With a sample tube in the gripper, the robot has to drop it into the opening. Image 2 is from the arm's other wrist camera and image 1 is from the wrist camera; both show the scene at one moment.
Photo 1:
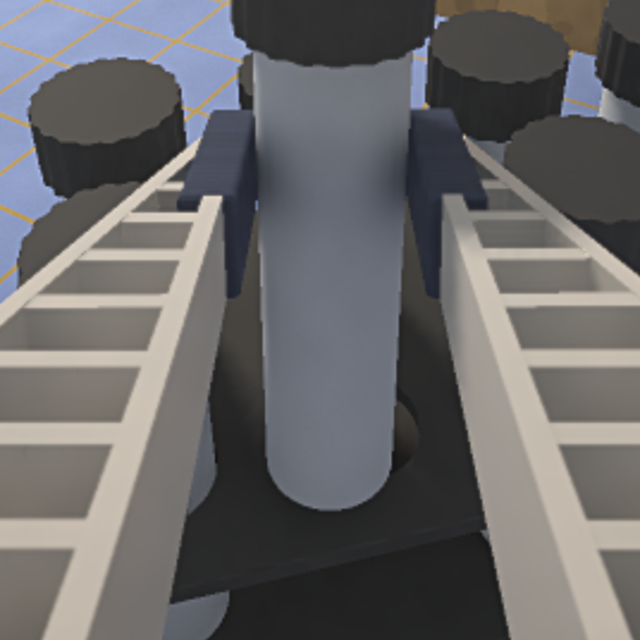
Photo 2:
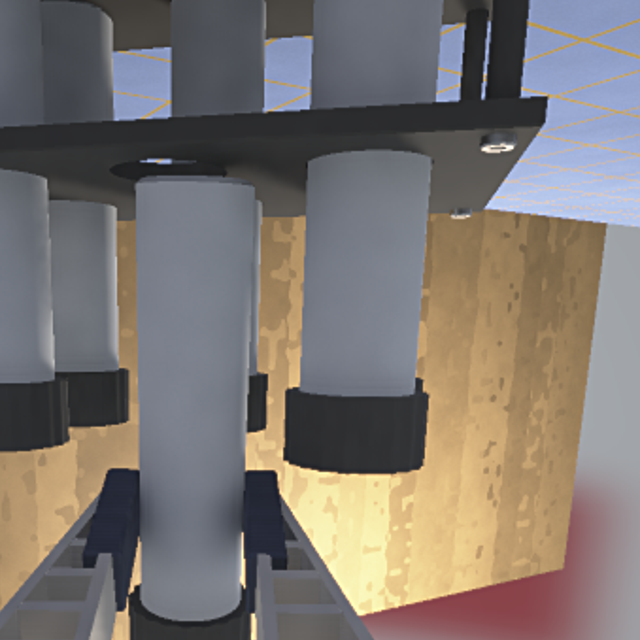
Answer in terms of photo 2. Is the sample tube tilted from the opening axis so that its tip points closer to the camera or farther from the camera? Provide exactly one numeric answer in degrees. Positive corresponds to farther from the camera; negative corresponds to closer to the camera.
-6

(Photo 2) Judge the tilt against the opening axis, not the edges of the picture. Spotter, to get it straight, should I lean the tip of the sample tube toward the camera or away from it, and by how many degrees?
Away from the camera, 6°

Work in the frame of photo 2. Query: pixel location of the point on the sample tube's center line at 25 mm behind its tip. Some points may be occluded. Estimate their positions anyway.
(193, 323)

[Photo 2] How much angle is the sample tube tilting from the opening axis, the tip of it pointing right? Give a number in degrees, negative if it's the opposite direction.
0

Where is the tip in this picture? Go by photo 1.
(329, 458)

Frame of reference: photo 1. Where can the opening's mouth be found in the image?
(358, 424)

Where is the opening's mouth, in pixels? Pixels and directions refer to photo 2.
(168, 172)

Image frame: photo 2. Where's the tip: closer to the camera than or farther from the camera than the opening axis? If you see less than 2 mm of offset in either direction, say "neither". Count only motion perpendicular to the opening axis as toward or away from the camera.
Closer

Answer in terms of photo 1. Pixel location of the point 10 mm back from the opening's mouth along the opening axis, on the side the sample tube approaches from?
(359, 388)

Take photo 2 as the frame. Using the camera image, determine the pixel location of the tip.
(195, 180)

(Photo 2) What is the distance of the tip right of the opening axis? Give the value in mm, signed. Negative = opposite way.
5

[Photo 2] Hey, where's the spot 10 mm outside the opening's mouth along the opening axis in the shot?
(168, 228)

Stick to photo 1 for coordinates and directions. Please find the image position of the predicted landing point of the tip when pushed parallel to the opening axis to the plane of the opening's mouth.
(329, 468)

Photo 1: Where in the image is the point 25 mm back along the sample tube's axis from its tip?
(330, 349)

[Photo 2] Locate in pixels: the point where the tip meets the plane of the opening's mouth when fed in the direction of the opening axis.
(195, 163)
